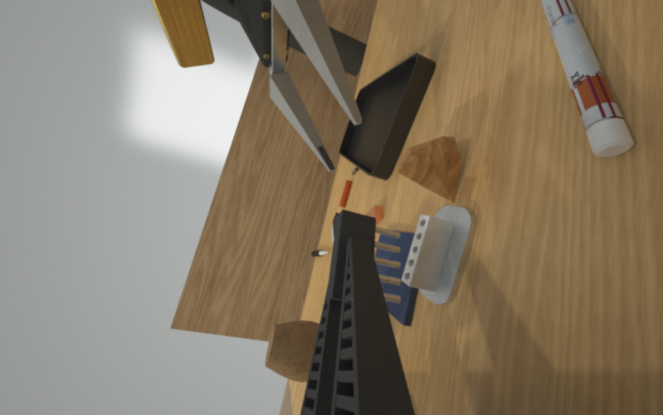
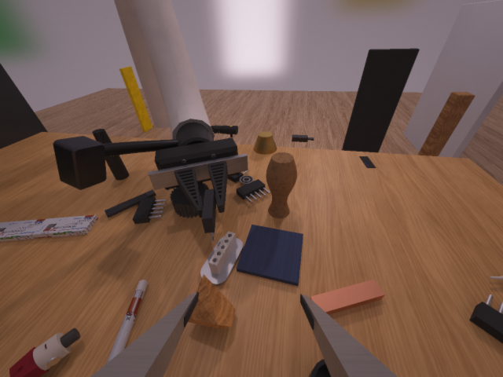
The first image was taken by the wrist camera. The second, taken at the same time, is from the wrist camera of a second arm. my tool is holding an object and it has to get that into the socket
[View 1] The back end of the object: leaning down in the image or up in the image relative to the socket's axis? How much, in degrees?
down, 1°

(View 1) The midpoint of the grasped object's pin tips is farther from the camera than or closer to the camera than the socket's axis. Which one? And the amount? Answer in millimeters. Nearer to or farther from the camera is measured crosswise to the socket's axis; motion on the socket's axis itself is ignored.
closer, 12 mm

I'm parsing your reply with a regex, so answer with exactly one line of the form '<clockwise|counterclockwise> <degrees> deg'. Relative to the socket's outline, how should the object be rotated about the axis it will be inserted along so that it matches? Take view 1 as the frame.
clockwise 28 deg

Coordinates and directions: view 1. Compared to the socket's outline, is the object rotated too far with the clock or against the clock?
against

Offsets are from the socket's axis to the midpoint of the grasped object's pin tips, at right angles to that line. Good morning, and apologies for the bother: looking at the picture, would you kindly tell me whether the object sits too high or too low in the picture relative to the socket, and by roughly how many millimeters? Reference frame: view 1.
Too low, by 10 mm

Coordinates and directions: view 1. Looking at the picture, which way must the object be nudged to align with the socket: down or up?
Up

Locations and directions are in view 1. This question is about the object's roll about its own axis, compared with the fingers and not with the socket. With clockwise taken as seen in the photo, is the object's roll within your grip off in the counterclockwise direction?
No

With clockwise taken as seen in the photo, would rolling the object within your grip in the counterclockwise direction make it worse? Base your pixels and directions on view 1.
No
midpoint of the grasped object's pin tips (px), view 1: [398, 265]
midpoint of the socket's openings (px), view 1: [414, 249]
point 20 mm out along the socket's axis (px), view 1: [383, 241]
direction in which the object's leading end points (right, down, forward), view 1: [0.95, 0.24, 0.21]
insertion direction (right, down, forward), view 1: [0.94, 0.26, 0.22]
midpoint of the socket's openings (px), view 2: [222, 246]
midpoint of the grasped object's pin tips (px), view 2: [213, 227]
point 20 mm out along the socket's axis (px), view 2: [220, 234]
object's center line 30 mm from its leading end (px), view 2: [208, 205]
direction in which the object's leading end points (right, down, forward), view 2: [0.02, 0.79, 0.61]
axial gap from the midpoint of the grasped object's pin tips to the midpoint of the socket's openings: 15 mm
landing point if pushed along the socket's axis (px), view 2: [215, 236]
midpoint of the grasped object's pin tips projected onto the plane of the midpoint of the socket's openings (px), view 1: [424, 271]
